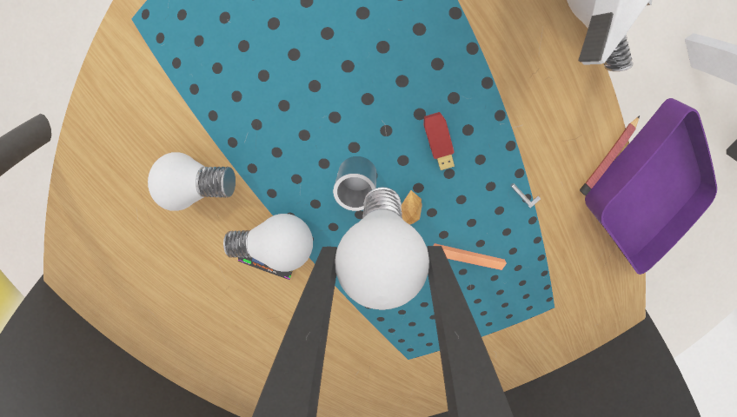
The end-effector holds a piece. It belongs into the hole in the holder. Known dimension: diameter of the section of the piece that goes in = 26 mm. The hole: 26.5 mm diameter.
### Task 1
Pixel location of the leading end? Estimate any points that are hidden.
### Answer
(382, 201)

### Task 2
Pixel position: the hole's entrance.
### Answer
(354, 192)

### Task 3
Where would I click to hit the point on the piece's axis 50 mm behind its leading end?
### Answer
(382, 253)

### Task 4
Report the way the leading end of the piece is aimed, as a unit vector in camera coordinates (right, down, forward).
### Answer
[0.01, -0.62, 0.79]

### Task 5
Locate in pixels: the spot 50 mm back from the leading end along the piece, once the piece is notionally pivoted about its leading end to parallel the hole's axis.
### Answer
(382, 249)

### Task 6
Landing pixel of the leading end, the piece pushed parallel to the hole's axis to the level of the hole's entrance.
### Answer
(382, 189)

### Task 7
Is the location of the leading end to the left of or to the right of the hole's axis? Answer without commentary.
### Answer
right

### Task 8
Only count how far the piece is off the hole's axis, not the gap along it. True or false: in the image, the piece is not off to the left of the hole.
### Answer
True

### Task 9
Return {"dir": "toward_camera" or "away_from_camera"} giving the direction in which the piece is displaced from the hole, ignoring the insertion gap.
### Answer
{"dir": "toward_camera"}

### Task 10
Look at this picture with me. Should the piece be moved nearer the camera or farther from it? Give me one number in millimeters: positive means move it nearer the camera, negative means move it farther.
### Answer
-5 mm

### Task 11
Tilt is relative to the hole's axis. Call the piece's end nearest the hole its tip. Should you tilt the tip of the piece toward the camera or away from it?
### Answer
away

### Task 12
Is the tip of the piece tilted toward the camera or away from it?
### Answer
toward
